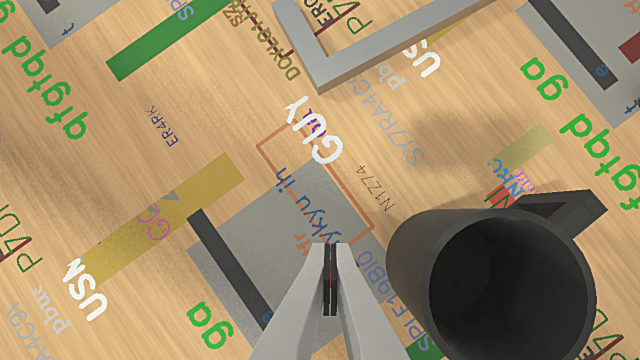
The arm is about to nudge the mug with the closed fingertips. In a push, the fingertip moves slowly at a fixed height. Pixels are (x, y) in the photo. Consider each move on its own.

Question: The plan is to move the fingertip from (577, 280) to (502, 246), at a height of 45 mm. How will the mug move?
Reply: It slides, and turns counterclockwise by about 10° (seen from above).

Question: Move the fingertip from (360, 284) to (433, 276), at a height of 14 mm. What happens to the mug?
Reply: It slides, and turns counterclockwise by about 20° (seen from above).
